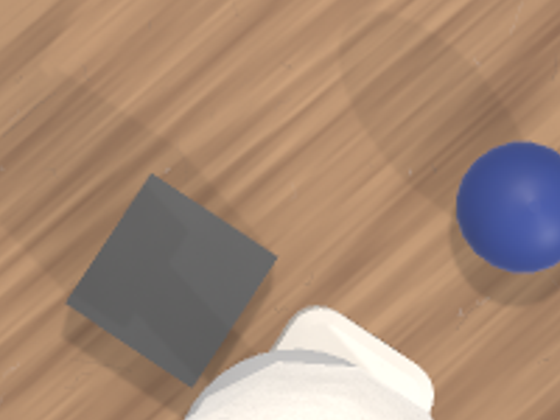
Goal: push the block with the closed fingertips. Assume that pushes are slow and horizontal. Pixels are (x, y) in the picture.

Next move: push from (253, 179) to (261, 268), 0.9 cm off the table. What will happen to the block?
It slides, and turns clockwise by about 25° (seen from above).
